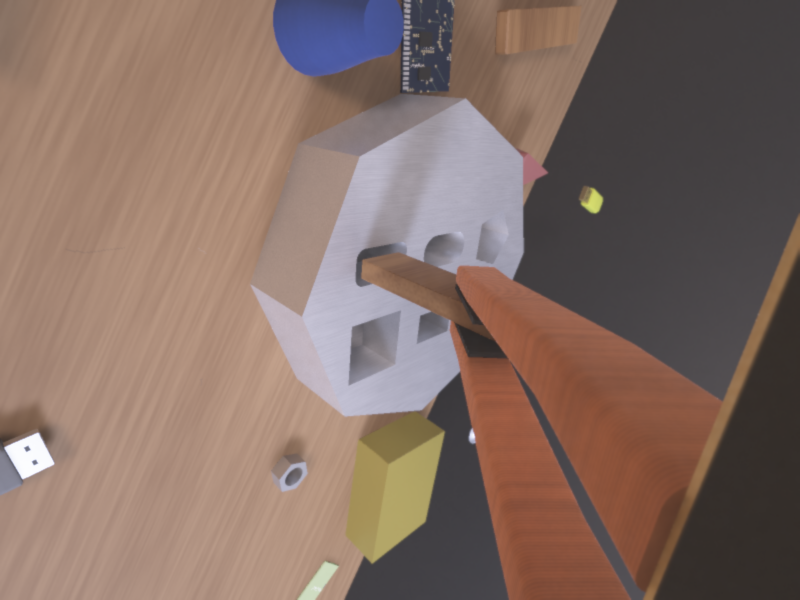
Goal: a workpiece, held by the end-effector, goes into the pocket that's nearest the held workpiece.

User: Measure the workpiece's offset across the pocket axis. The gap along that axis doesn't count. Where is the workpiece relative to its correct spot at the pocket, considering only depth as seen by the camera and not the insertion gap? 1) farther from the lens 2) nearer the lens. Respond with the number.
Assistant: 2
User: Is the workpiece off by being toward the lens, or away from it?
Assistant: Toward the lens, 1.7 mm.
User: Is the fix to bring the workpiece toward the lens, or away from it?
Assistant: Away from the lens, 1.7 mm.
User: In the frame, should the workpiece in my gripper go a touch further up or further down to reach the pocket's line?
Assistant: up
